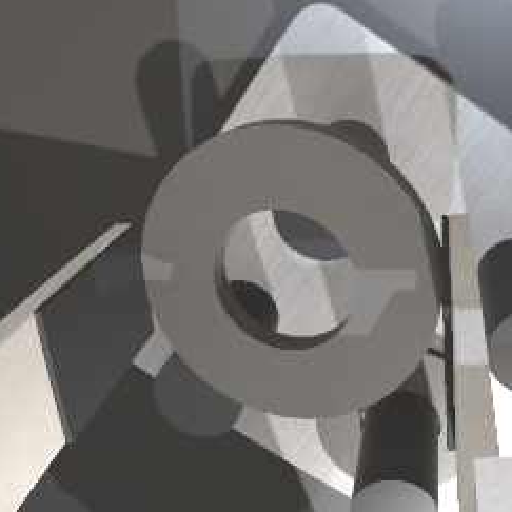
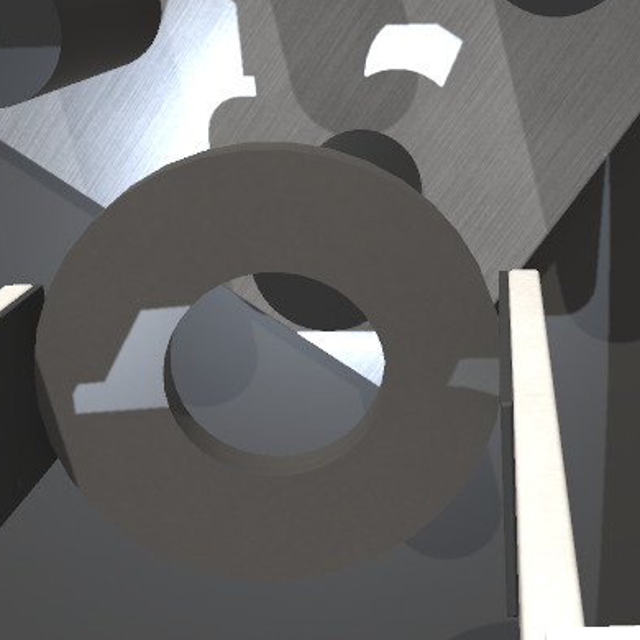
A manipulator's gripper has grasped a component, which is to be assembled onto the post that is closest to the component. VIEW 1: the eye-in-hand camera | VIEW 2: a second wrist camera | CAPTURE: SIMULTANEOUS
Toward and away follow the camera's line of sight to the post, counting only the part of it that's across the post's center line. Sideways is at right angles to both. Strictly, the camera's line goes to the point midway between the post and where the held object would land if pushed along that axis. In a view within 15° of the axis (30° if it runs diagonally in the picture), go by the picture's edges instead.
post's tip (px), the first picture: (323, 211)
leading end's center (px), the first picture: (292, 270)
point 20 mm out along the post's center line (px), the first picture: (308, 242)
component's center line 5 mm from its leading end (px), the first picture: (283, 281)
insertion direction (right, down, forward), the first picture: [-0.01, -0.29, 0.96]
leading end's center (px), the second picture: (278, 360)
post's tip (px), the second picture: (325, 260)
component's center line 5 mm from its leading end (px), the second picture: (276, 376)
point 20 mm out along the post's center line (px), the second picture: (303, 303)
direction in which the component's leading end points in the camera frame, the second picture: [-0.13, -0.28, 0.95]
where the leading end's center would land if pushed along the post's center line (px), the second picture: (325, 266)
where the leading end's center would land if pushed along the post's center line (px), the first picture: (323, 207)

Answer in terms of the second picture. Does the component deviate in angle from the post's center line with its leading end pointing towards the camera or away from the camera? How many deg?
3.5° away

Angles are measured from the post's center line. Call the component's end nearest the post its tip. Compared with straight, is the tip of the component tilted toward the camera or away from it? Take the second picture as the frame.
The tip is tilted 3.5° away from the camera.

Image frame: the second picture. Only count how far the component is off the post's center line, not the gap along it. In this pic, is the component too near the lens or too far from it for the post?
Too far

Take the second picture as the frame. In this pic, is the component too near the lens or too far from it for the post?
Too far

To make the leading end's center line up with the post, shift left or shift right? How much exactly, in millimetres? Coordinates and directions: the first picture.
0.4 mm right

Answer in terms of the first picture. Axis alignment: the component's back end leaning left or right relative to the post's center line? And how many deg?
5.9° left
